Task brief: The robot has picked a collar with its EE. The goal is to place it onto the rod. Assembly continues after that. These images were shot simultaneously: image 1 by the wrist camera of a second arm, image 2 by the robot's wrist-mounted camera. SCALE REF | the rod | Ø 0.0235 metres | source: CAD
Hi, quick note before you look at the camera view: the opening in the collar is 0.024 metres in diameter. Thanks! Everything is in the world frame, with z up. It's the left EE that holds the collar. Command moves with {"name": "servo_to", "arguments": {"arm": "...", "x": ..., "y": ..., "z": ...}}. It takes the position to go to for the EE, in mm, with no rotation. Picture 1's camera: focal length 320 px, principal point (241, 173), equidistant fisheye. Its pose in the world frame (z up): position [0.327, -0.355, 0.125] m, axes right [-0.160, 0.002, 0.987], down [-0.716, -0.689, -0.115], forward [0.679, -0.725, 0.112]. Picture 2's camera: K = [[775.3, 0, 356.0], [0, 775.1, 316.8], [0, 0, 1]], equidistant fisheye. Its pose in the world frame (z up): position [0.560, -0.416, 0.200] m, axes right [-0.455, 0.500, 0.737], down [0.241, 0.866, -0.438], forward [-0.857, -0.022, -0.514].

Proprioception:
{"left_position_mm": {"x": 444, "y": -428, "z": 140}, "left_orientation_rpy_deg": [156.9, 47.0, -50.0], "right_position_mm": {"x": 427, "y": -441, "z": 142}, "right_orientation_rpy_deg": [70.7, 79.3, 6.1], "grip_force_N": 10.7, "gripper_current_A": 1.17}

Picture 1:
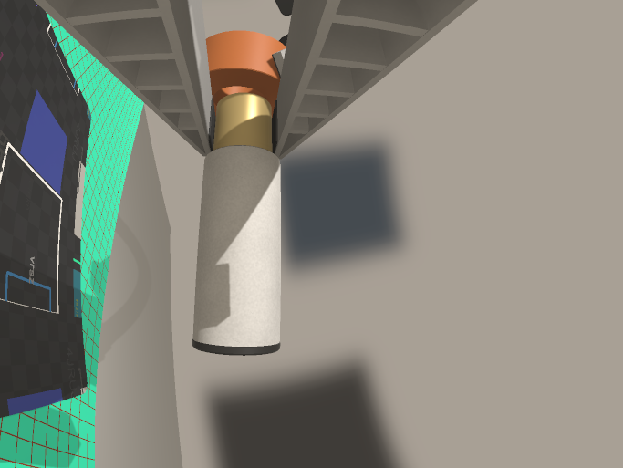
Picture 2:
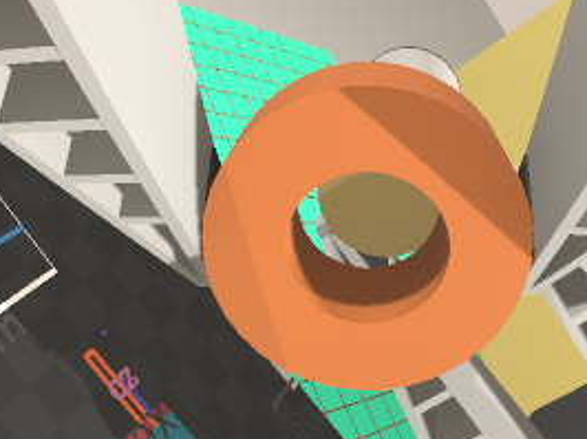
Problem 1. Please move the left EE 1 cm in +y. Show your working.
Now at {"x": 444, "y": -428, "z": 140}
Move by {"x": 0, "y": 10, "z": 0}
x: 444 + 0 = 444
y: -428 + 10 = -418
z: 140 + 0 = 140
=> {"name": "servo_to", "arguments": {"arm": "left", "x": 444, "y": -418, "z": 140}}
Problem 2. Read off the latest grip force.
10.7 N
